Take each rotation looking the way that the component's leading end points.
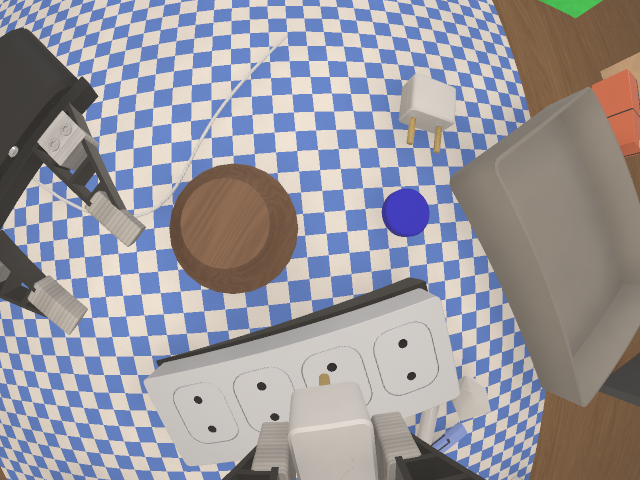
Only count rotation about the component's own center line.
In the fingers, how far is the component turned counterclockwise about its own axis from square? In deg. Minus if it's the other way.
4
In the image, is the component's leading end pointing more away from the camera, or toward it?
Away
